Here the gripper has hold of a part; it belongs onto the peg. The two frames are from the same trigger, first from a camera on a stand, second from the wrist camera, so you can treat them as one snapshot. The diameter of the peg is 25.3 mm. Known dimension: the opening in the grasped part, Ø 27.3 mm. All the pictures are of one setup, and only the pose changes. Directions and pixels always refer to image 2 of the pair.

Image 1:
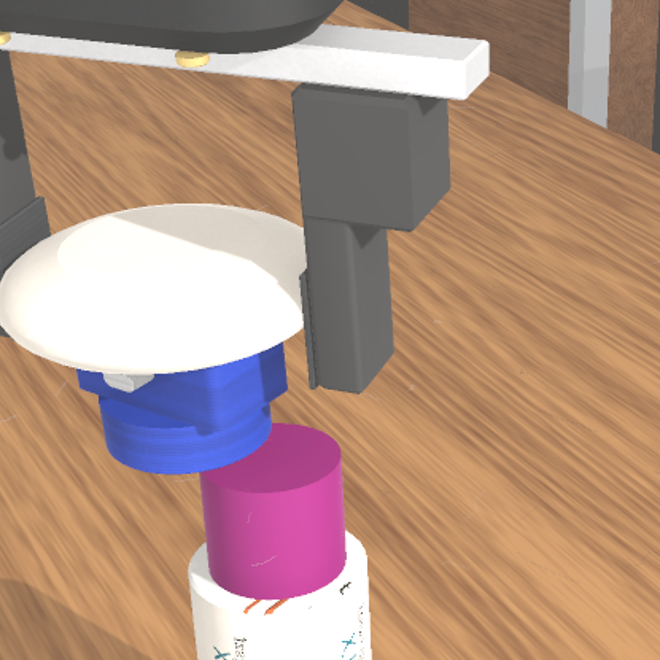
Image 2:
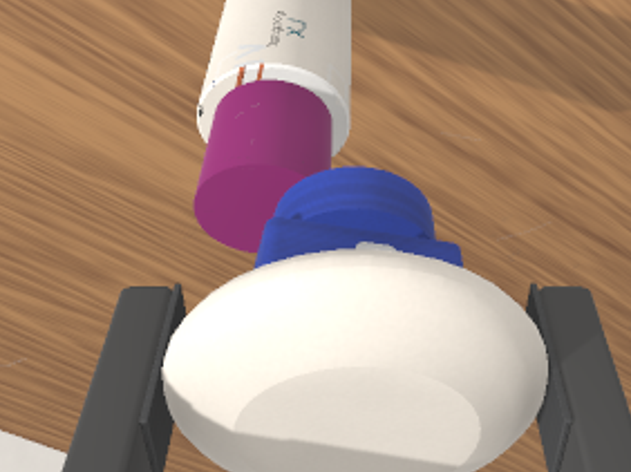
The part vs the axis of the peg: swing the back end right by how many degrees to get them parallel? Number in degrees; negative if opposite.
-1

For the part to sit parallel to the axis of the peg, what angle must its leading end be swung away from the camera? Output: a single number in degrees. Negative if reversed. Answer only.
-2

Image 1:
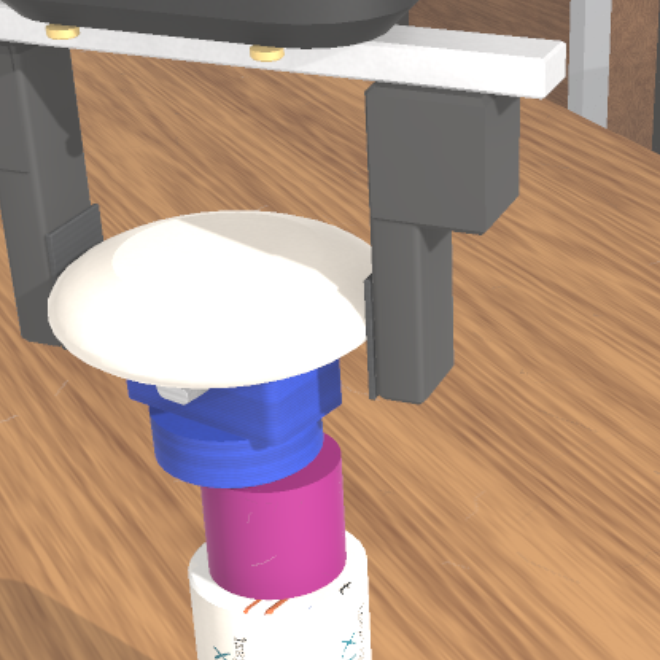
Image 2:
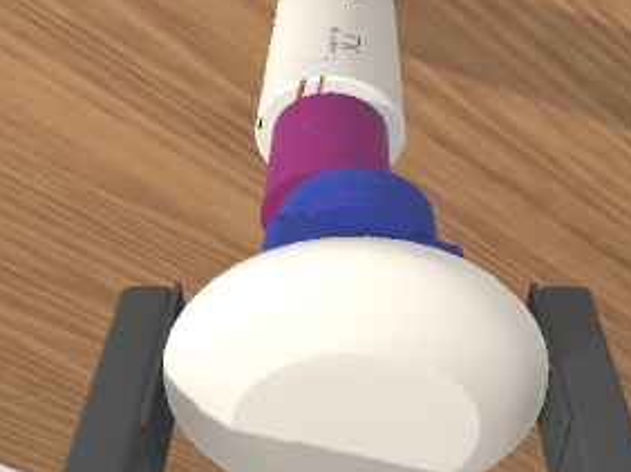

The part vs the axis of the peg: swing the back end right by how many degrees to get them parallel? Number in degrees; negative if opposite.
0

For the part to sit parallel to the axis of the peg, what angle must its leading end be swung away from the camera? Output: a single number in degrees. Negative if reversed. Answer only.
-2

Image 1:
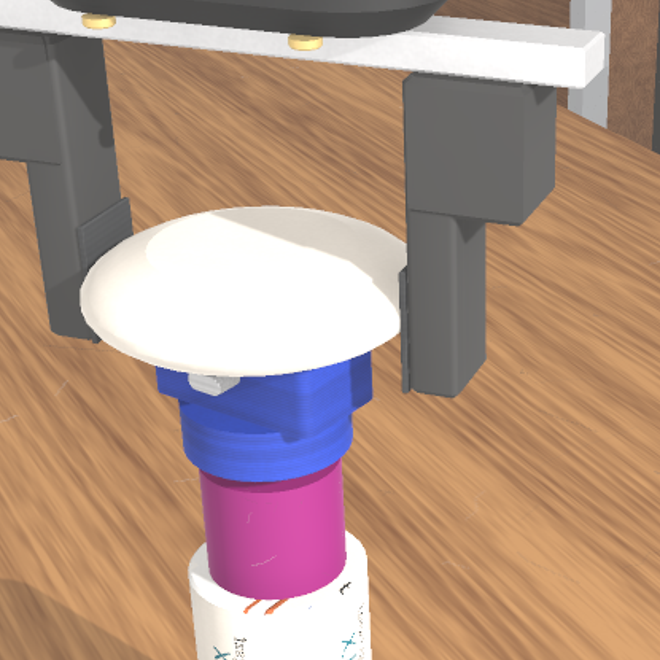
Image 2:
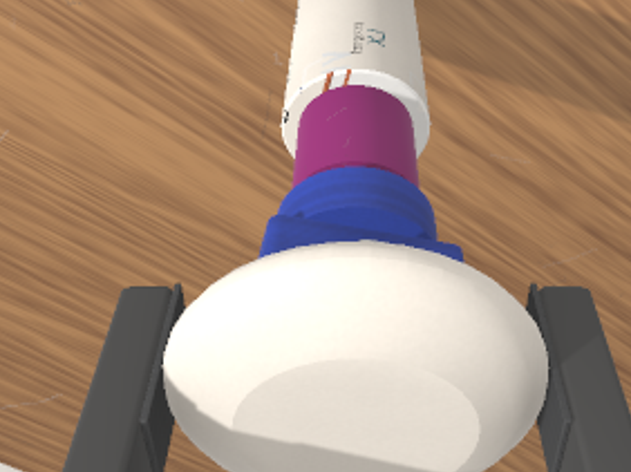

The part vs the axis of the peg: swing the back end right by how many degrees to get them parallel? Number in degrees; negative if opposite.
0

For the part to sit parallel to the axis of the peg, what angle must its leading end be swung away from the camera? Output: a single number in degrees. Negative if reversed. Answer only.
0
